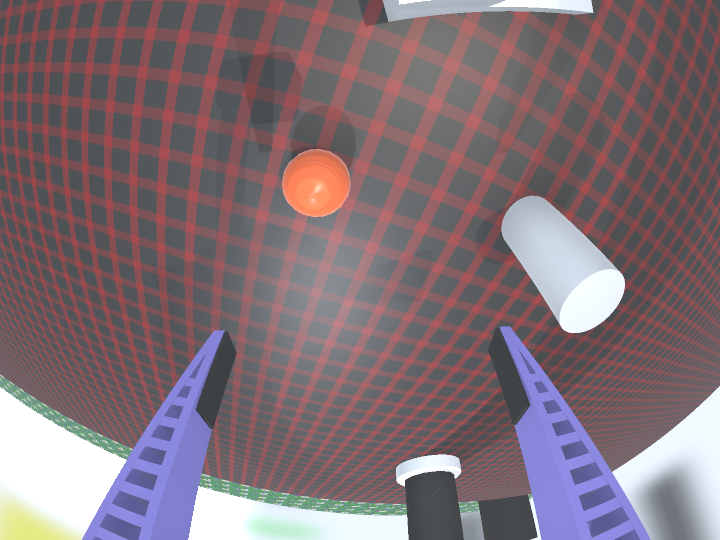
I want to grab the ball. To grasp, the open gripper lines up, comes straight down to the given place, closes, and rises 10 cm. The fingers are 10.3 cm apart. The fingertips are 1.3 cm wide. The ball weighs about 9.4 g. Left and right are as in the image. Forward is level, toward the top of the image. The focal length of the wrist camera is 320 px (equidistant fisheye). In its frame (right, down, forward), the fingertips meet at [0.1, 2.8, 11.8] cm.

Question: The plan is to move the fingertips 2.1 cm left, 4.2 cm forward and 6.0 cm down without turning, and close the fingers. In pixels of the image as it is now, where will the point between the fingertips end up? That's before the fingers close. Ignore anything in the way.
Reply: [316, 182]

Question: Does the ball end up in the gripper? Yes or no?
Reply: Yes

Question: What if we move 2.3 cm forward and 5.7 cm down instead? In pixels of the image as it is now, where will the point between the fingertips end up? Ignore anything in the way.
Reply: [361, 220]

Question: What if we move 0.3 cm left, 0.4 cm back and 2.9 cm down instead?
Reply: [354, 302]
